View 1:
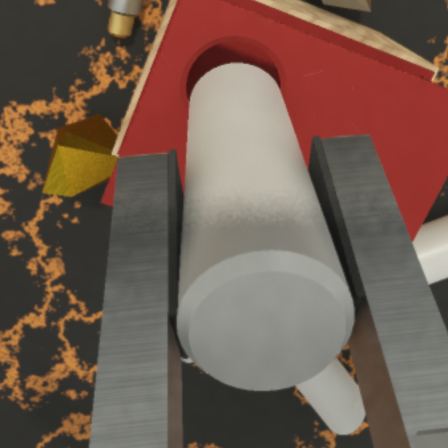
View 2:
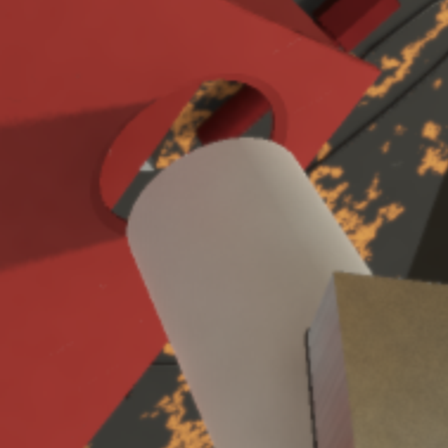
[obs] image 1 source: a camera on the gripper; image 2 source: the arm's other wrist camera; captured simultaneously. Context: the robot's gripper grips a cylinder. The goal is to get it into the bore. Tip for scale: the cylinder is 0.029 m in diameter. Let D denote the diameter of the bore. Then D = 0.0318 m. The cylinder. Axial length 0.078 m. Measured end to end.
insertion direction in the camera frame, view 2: [-0.52, -0.63, 0.58]
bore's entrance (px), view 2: (194, 161)
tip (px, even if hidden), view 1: (235, 103)
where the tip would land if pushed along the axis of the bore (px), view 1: (233, 92)
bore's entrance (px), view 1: (233, 88)
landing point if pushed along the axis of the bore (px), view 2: (186, 161)
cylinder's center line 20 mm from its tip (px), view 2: (264, 296)
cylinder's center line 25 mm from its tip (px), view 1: (241, 147)
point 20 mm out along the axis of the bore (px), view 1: (239, 111)
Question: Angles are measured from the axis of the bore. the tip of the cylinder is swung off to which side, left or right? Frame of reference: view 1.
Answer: right
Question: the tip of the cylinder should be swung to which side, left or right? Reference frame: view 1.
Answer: left
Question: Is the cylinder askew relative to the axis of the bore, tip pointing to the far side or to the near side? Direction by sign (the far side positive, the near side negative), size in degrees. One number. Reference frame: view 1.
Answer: -6
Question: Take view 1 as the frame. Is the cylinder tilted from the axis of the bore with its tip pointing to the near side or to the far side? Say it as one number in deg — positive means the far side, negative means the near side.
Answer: -6
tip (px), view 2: (213, 201)
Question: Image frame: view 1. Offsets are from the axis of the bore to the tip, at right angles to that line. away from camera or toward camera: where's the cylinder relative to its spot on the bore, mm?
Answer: away from camera, 1.5 mm
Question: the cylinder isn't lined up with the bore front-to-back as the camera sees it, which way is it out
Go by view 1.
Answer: back, away from the camera
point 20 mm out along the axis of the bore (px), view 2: (252, 246)
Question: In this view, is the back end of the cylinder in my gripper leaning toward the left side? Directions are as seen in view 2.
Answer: Yes
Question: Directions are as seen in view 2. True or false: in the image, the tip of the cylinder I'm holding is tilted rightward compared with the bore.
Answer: True
